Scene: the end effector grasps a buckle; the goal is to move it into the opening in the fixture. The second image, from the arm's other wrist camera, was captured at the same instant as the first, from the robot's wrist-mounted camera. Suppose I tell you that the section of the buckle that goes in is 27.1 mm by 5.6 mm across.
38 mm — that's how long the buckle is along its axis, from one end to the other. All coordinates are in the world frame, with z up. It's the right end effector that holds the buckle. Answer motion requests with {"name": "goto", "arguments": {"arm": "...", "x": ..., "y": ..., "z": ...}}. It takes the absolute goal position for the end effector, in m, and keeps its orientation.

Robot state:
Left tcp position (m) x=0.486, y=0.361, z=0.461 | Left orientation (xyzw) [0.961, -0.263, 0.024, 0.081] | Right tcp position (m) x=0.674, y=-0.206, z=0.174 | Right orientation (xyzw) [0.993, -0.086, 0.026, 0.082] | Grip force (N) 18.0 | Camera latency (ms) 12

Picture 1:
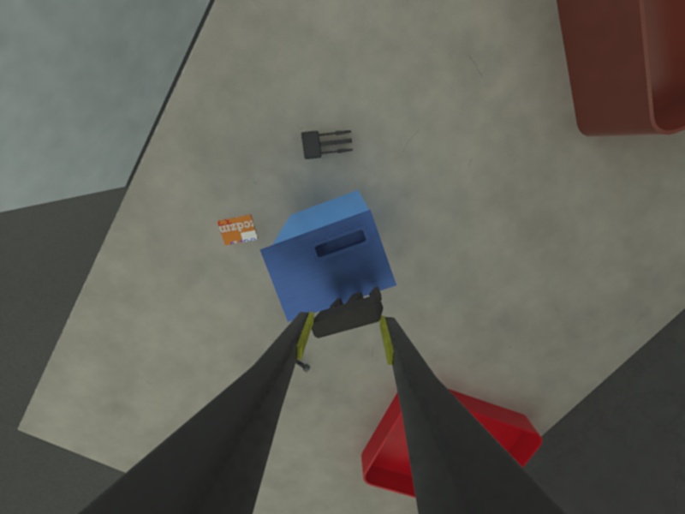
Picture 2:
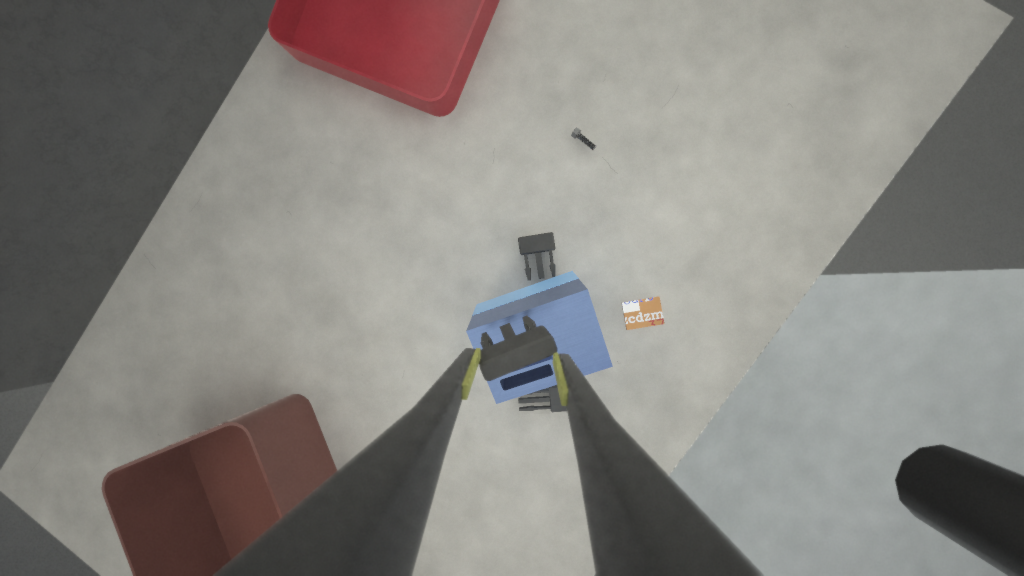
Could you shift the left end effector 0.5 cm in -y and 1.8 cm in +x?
{"name": "goto", "arguments": {"arm": "left", "x": 0.504, "y": 0.356, "z": 0.461}}

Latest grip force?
18.0 N
